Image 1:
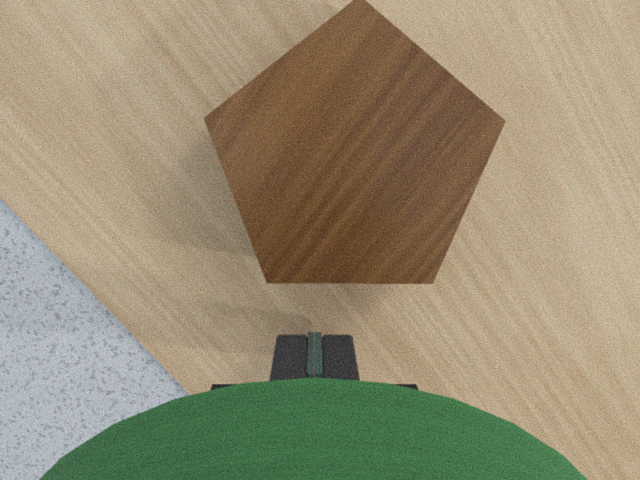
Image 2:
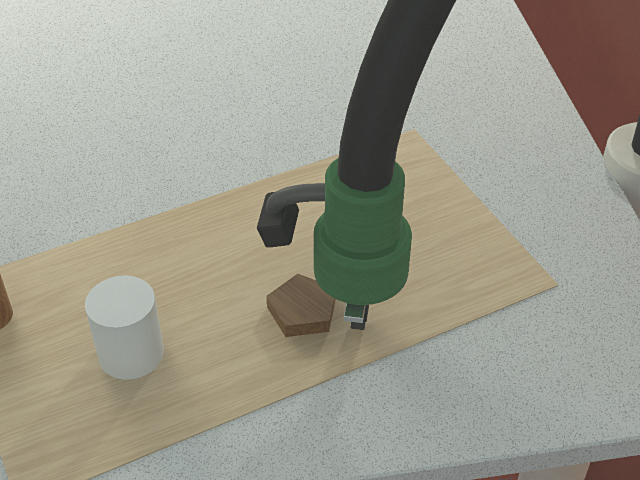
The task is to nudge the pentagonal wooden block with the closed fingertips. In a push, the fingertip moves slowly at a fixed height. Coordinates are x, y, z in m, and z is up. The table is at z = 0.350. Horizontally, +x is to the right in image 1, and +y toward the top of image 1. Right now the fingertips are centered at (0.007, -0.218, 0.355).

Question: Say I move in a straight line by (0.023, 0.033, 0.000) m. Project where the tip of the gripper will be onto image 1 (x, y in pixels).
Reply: (406, 235)

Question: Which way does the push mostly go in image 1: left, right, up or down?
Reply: up

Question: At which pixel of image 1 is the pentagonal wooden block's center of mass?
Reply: (350, 164)

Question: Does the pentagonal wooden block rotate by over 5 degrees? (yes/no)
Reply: yes

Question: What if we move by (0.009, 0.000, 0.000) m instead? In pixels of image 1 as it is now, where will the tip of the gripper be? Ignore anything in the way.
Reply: (347, 350)
